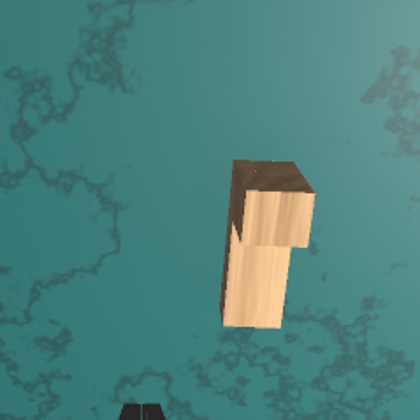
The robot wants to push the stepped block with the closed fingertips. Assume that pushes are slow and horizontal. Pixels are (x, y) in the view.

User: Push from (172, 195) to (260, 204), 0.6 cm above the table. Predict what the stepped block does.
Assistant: It slides, and turns clockwise by about 25° (seen from above).
